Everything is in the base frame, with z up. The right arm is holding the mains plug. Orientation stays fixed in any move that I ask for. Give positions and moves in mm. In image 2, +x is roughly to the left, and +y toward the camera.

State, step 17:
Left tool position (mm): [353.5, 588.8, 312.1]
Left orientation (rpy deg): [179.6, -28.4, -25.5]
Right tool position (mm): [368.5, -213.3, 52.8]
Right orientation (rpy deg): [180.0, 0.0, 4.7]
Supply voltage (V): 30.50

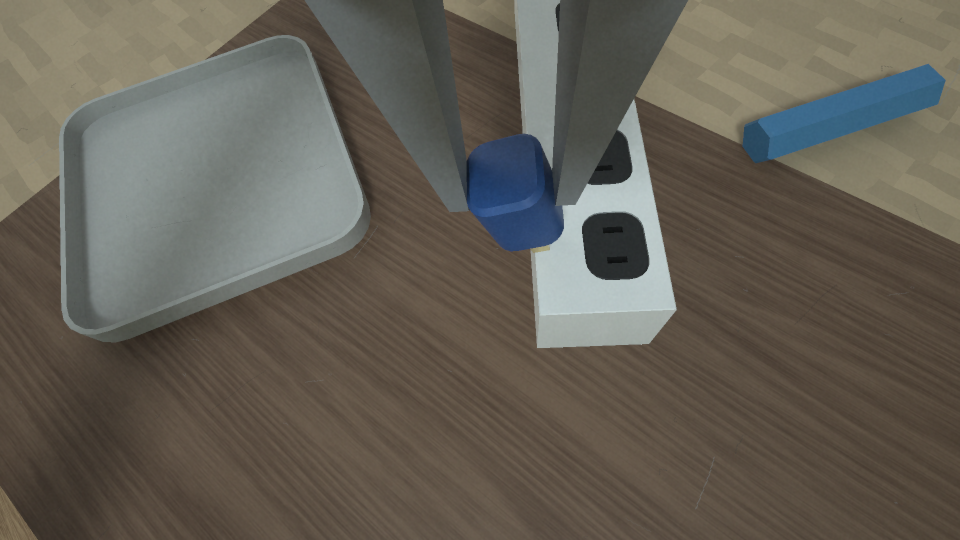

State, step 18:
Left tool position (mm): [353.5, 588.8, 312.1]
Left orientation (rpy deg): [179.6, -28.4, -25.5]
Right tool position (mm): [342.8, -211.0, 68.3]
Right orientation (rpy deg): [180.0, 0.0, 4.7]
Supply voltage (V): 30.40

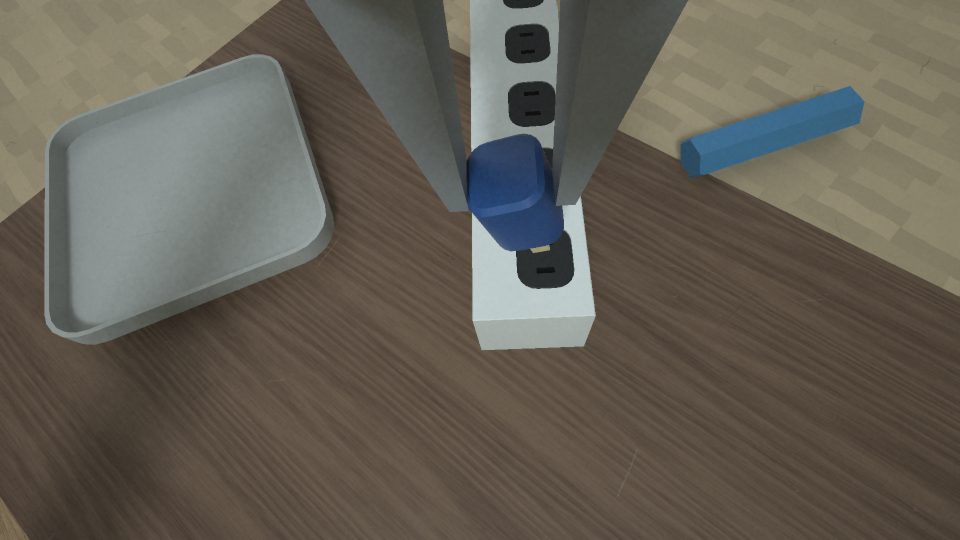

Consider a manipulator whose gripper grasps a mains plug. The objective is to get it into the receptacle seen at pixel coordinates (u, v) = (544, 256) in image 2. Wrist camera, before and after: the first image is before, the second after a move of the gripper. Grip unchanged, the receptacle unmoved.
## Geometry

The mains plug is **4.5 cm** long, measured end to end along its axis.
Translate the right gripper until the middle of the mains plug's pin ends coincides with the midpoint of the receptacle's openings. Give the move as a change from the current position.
[-2.2, -1.2, -20.3]

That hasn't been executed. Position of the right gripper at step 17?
[368.5, -213.3, 52.8]

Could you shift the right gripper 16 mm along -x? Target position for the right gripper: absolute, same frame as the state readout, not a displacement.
[326.8, -211.0, 68.3]

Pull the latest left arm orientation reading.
[179.6, -28.4, -25.5]
